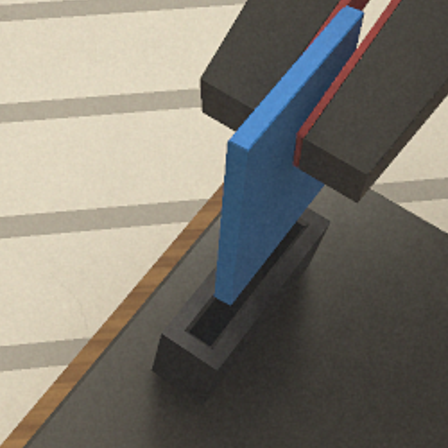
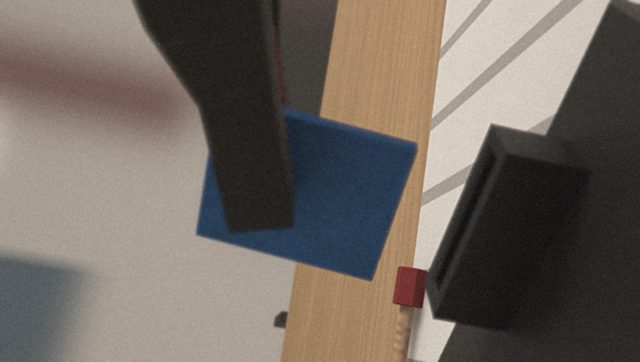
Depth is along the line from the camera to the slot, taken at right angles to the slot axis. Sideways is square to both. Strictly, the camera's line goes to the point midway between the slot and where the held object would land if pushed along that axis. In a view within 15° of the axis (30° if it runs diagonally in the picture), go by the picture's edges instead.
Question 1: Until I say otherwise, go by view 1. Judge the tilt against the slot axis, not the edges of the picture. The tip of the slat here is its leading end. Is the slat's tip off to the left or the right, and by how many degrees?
The right, 8°

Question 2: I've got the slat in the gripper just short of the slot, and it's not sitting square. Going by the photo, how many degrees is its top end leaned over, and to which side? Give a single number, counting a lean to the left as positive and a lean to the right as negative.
8°

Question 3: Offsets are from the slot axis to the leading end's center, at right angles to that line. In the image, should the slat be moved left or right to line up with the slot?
Left

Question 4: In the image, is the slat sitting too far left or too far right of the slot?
Right
